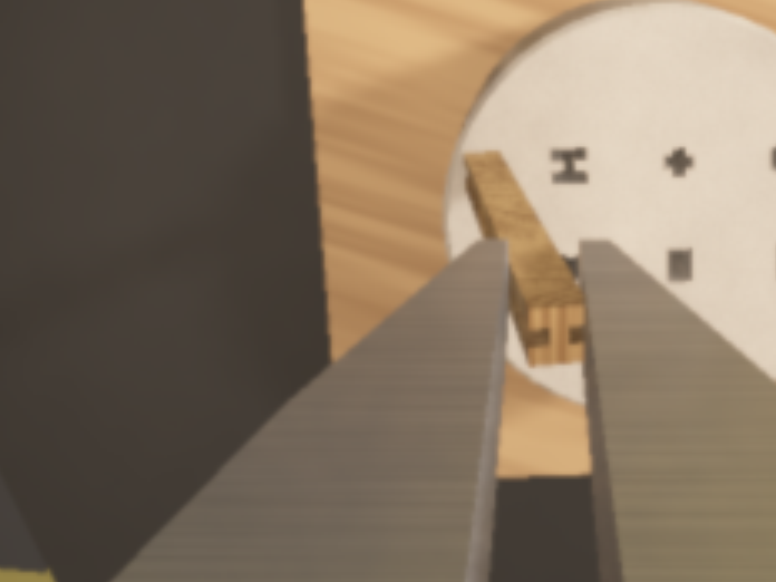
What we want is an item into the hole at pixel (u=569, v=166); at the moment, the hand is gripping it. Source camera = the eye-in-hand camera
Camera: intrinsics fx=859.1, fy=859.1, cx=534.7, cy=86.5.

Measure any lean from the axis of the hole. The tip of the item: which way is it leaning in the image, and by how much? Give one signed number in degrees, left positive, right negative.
10°
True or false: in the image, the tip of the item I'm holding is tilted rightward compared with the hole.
False
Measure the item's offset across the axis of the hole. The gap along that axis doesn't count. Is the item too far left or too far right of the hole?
left
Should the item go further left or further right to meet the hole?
right
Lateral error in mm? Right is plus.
-18.9 mm
